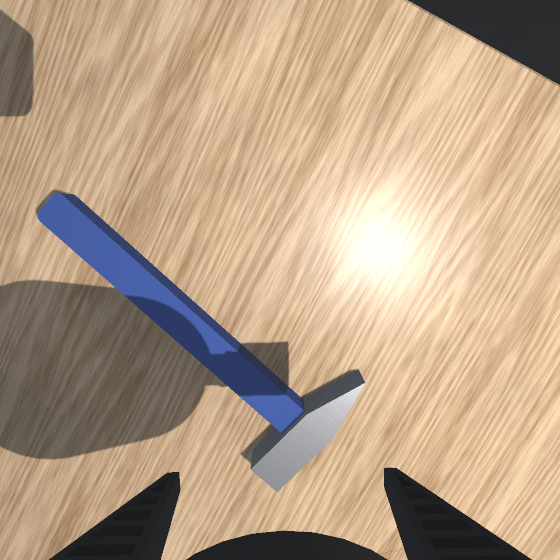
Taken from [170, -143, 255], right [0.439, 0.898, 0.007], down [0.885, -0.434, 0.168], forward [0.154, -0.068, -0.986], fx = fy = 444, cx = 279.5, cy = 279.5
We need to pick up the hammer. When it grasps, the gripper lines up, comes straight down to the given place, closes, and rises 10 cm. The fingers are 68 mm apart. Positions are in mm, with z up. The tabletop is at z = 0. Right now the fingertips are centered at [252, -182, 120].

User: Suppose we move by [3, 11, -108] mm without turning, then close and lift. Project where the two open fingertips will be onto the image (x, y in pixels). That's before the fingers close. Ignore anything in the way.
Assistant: [240, 361] and [359, 359]

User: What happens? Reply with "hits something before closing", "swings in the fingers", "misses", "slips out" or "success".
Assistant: hits something before closing
